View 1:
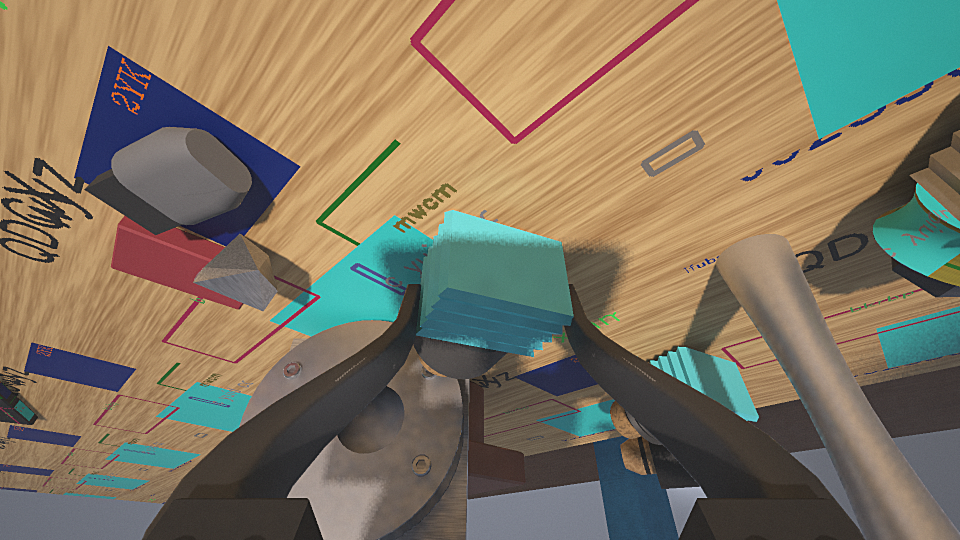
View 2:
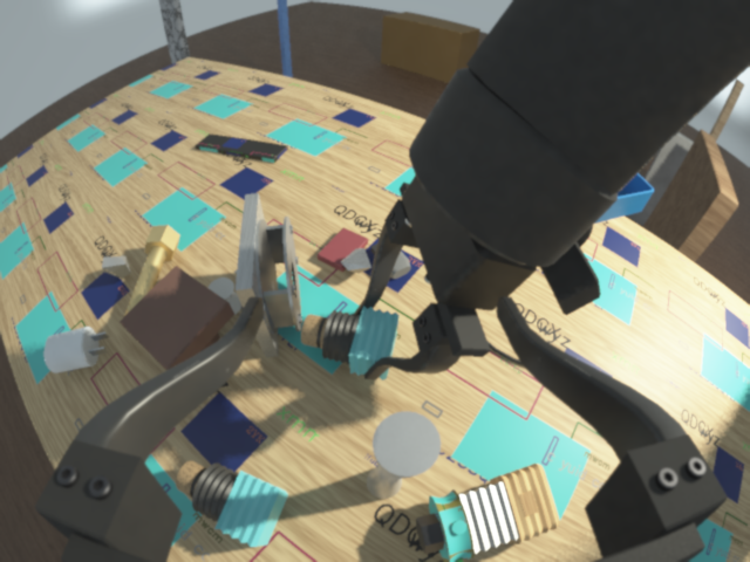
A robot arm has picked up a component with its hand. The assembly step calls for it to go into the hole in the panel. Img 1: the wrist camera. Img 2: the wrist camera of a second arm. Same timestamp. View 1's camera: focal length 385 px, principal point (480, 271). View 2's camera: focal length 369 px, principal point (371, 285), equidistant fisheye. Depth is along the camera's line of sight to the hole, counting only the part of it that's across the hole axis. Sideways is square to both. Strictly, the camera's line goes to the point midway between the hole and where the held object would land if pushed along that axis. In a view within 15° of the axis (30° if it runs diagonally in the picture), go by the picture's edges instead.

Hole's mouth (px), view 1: (370, 417)
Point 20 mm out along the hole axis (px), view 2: (326, 276)
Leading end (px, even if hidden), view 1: (442, 351)
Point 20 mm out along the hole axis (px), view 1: (354, 394)
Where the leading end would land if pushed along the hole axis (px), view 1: (443, 355)
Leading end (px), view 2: (306, 329)
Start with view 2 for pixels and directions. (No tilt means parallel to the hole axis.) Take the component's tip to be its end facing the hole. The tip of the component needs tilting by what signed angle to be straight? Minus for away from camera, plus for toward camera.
+14°
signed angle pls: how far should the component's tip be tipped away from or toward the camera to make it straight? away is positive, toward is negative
-14°
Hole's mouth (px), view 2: (294, 280)
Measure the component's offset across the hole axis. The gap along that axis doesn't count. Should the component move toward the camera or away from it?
toward
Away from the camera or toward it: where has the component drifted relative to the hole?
Away from it
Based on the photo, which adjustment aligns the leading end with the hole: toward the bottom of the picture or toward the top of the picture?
Up
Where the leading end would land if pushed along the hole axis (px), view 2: (300, 329)
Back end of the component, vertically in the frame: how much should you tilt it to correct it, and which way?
17°, up
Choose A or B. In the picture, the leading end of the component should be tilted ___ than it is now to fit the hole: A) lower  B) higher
A
